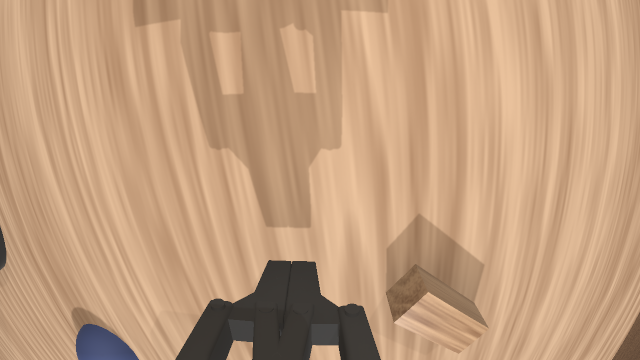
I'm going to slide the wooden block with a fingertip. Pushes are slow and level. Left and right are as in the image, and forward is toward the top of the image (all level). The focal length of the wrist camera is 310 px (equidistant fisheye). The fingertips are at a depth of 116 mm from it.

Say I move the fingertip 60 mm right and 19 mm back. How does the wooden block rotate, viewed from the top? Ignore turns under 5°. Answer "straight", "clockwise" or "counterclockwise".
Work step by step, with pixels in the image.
The push goes from [292, 271] to [432, 302].
In the image, it goes mostly right.
The center of mass is at [439, 312]. Projected to the push's height, it's at [441, 317].
The push's line passes above the center of mass.
Pushing right, above the center of mass, turns it clockwise.
Answer: clockwise

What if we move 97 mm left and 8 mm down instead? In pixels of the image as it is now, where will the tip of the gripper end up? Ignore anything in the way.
[99, 246]
